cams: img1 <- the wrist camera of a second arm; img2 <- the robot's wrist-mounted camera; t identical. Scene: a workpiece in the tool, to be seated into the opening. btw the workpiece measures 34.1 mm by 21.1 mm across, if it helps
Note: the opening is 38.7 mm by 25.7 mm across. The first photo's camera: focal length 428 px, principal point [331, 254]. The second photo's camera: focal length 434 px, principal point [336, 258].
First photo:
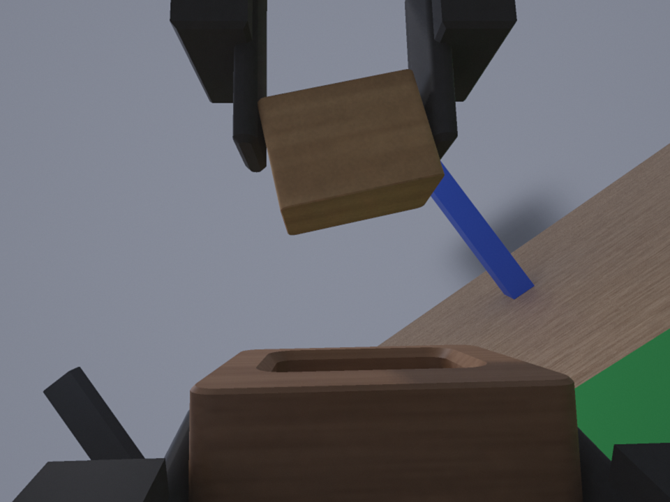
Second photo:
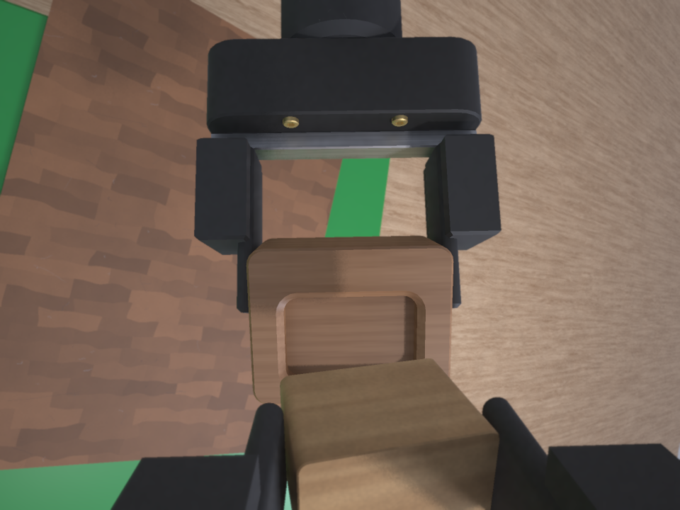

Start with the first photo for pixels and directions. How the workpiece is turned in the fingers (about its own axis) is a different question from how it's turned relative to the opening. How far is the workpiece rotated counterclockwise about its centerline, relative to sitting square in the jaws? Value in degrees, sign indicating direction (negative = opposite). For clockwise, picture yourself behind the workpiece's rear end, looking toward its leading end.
-1
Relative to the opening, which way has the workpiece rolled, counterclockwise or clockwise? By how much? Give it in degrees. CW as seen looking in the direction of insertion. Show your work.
Across its leading end, its midline runs from [284, 224] to [434, 192]
Matched to the opening, that would run from [284, 224] to [434, 192]
So it's rolled about 0°
So: 0°
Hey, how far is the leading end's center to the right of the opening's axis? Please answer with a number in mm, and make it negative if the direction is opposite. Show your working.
Leading end at [360, 208], opening at [366, 357]
Gap along the axis ≈ 32.1 mm
Pushed straight in, it lands at [364, 355]
Its miss has a component of 2.1 px left
Scale that way ≈ 4.77 px/mm
Offset = 2.1 / 4.77 = 0.4 mm
So: -0.4
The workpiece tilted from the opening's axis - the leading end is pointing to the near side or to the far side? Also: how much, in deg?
near side, 6°
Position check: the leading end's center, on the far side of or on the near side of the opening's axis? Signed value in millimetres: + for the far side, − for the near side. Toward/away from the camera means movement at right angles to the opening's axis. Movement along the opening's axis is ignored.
3.2
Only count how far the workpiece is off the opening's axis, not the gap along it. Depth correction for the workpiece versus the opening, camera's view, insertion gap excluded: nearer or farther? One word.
nearer
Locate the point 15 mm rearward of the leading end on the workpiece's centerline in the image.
[344, 147]
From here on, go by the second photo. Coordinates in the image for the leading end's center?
[360, 409]
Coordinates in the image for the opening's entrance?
[351, 341]
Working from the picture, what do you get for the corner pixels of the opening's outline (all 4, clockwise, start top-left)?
[282, 300], [418, 297], [417, 382], [285, 385]
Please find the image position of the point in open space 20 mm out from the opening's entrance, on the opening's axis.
[355, 371]
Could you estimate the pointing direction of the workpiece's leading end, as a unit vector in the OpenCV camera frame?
[-0.23, -0.28, 0.93]
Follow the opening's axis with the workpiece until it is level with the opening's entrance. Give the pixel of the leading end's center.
[351, 352]
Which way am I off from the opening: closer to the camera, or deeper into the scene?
Deeper into the scene.
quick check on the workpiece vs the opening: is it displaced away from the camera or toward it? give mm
away from the camera, 3.2 mm
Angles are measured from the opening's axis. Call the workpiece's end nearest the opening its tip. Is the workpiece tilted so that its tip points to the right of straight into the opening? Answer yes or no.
no
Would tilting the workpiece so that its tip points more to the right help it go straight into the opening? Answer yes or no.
yes
